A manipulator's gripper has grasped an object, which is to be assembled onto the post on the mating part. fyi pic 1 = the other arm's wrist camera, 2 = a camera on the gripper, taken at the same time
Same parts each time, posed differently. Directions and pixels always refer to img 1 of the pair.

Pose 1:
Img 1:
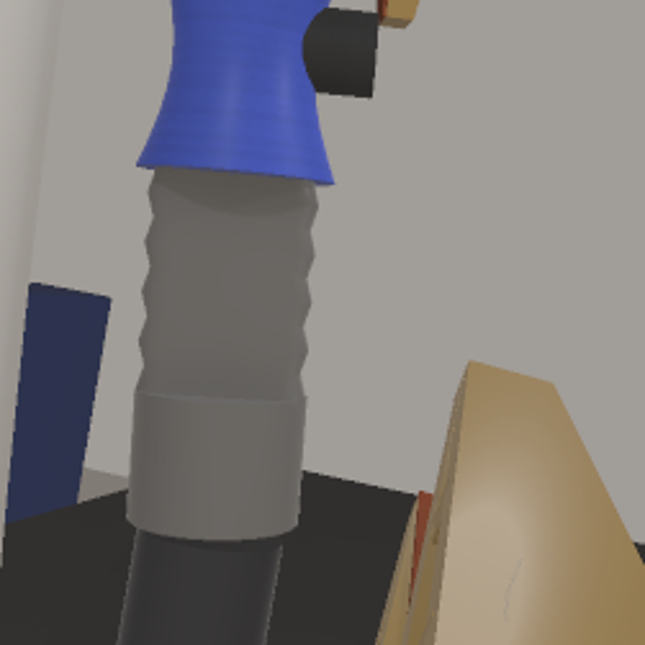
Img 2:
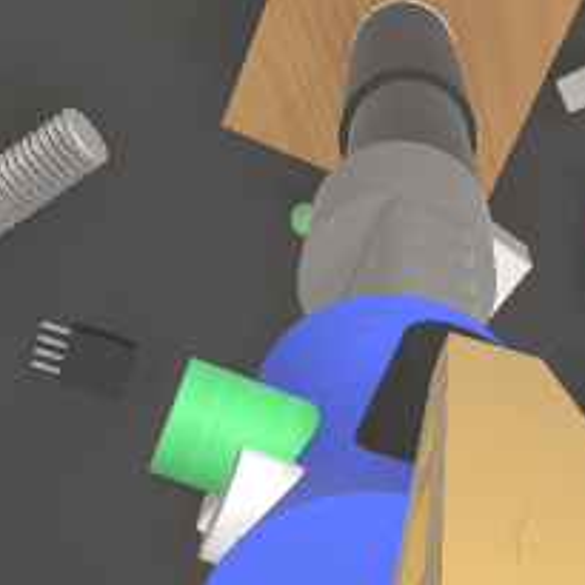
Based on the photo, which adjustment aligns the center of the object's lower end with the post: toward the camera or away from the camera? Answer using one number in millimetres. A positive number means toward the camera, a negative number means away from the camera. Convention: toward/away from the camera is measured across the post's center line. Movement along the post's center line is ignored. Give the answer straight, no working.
2.0
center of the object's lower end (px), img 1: (213, 520)
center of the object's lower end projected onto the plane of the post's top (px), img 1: (211, 529)
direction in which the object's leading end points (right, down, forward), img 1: [-0.08, 0.99, 0.07]

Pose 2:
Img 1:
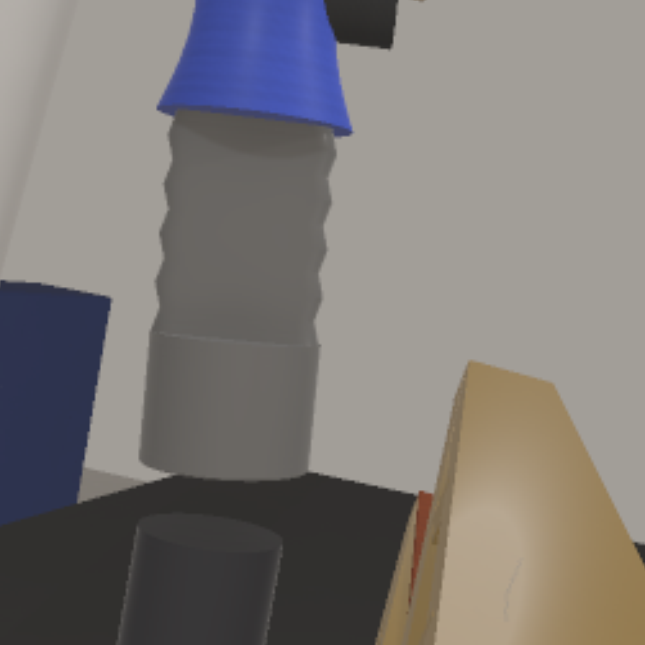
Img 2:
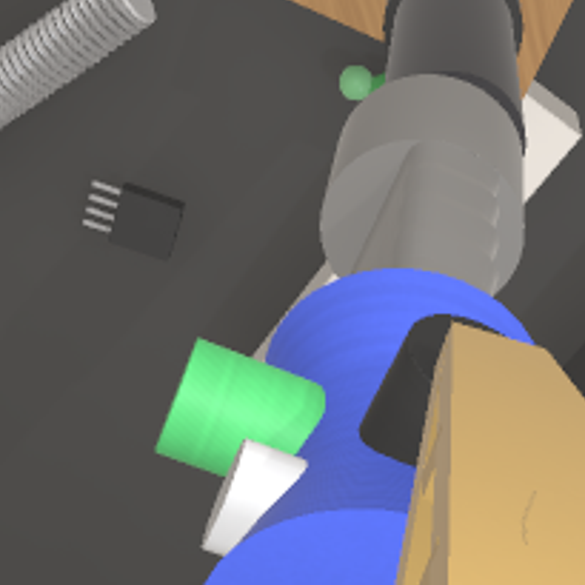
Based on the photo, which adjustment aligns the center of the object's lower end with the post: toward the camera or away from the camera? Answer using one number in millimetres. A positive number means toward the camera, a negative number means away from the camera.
3.3
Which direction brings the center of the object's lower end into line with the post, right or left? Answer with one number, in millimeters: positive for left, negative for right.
0.2
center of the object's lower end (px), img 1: (224, 464)
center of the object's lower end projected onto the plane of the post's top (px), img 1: (213, 527)
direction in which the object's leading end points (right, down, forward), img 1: [-0.10, 0.99, 0.06]

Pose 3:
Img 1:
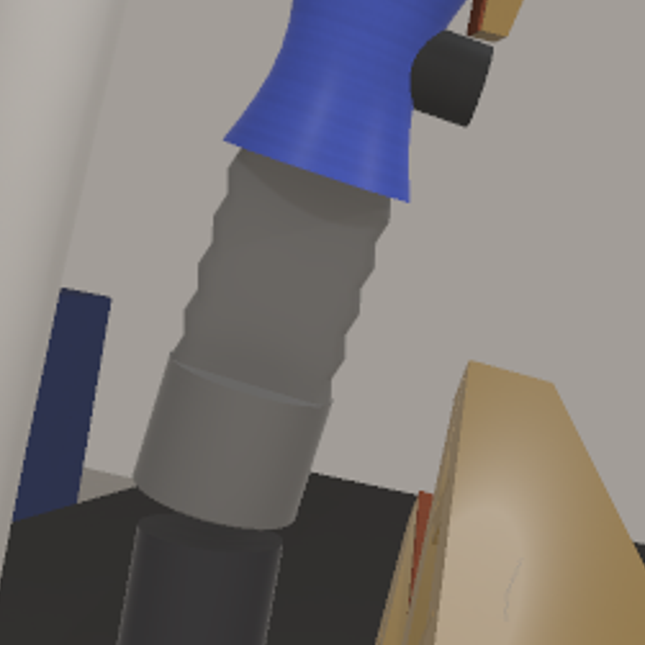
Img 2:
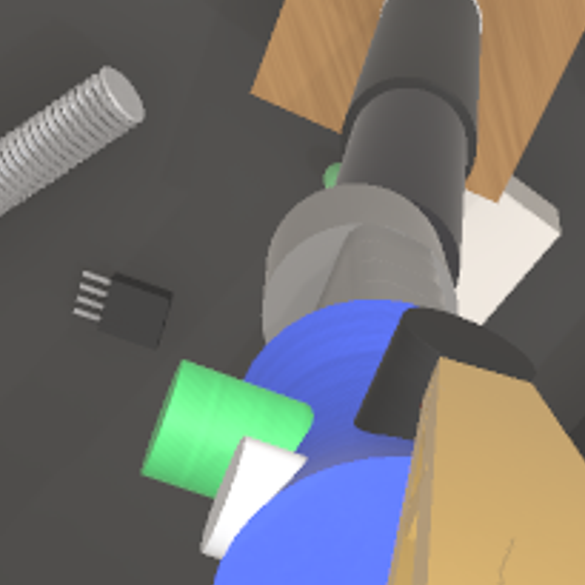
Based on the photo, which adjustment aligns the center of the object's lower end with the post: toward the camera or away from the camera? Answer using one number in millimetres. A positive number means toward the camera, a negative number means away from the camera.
4.5
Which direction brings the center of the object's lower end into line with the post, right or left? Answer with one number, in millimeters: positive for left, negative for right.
-0.5
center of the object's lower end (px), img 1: (214, 496)
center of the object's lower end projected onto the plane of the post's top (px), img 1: (209, 525)
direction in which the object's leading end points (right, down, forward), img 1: [-0.32, 0.94, 0.11]

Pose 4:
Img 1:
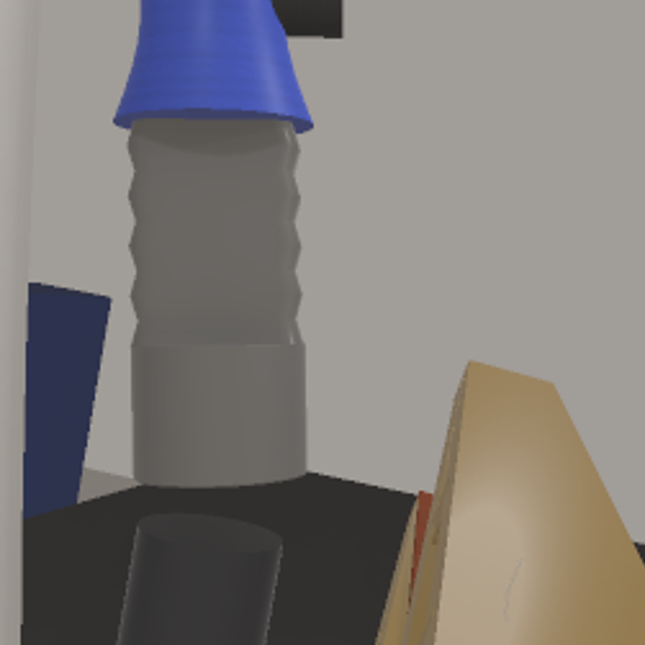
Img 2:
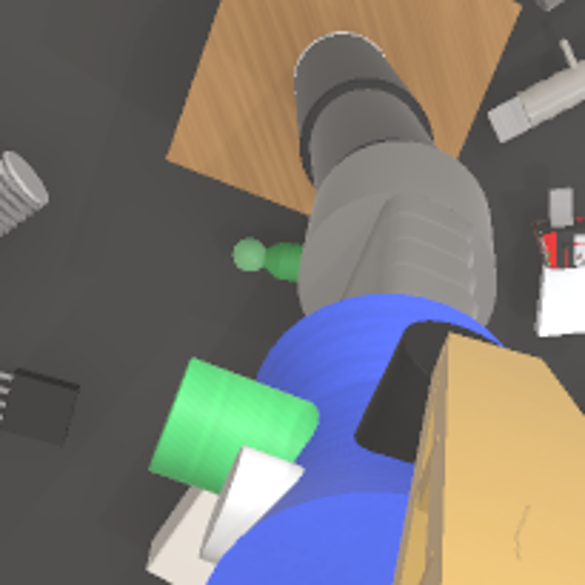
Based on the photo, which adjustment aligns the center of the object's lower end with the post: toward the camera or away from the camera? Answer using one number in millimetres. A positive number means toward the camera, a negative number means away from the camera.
-0.6
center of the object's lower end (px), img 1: (221, 475)
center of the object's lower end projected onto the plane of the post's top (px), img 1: (211, 532)
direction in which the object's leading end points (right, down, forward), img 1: [0.01, 1.00, 0.03]

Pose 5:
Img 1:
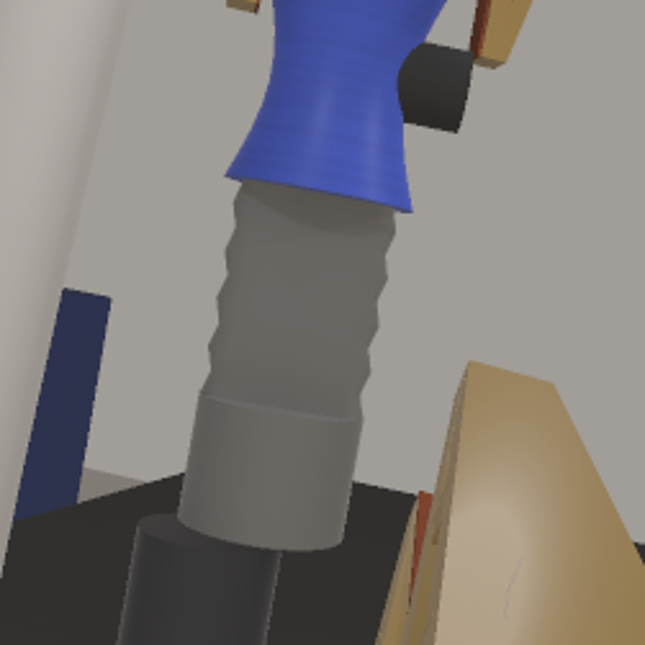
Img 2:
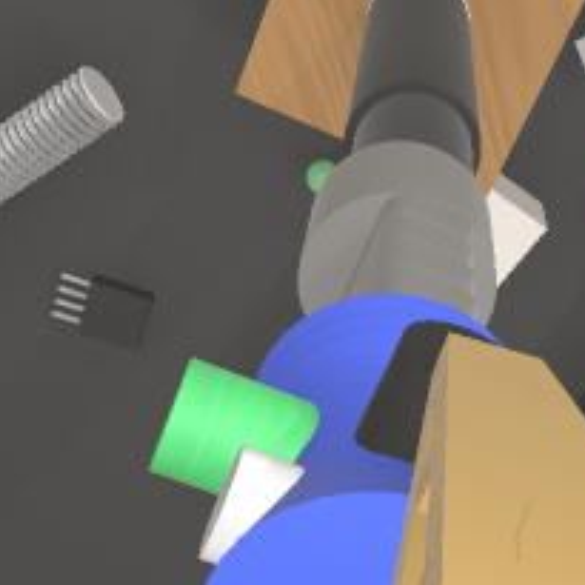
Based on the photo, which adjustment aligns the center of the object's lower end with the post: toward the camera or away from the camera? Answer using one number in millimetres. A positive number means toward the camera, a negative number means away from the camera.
4.0
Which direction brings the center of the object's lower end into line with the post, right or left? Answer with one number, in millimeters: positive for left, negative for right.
7.8
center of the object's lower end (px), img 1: (260, 527)
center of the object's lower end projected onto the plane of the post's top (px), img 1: (259, 532)
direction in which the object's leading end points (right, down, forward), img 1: [-0.18, 0.98, 0.04]

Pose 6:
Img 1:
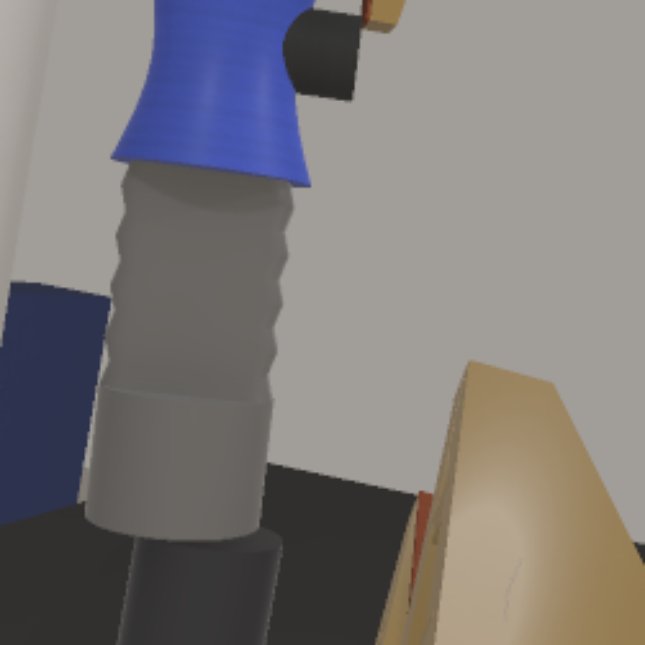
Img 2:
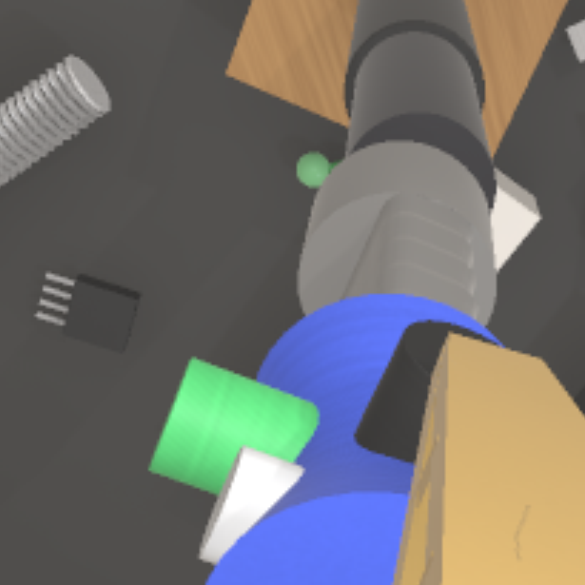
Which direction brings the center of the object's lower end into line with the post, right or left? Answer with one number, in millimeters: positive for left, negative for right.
-6.3
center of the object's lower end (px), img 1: (173, 520)
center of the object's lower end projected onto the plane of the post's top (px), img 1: (172, 525)
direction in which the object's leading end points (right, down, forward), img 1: [-0.13, 0.99, 0.05]
